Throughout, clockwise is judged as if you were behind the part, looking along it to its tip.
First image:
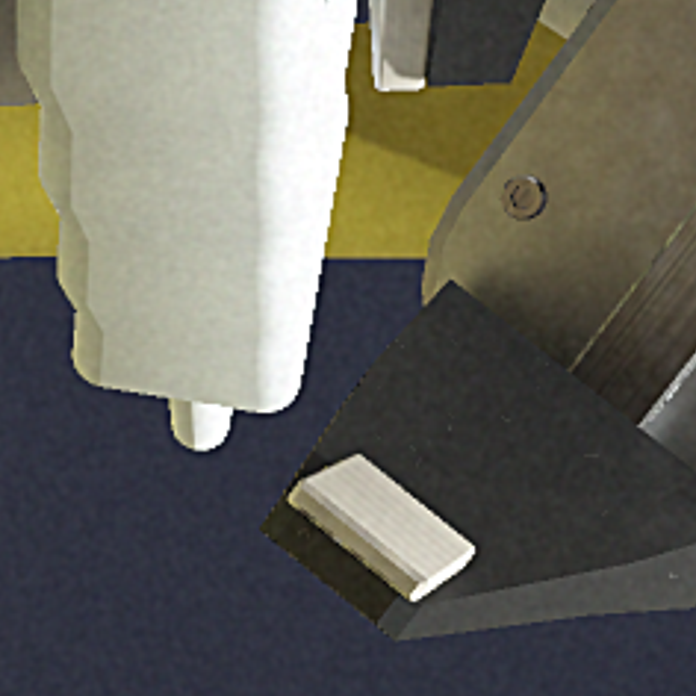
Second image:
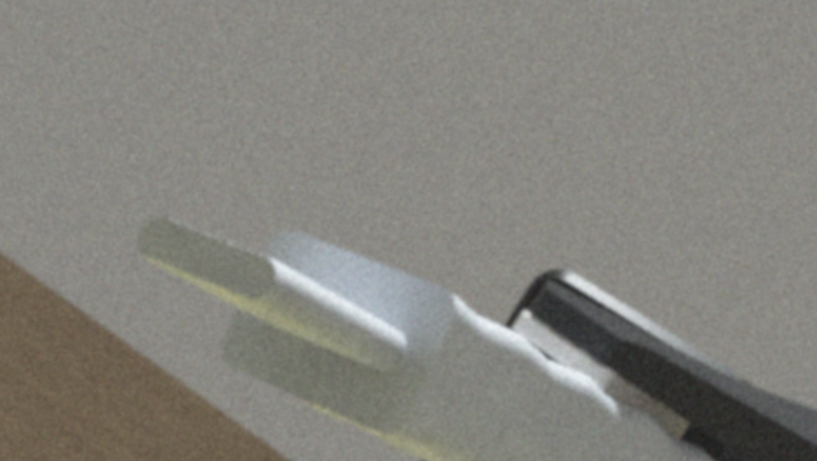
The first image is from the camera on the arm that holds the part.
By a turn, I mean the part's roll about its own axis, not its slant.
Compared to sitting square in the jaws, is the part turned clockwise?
Yes
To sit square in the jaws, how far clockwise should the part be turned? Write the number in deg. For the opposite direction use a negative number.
-12
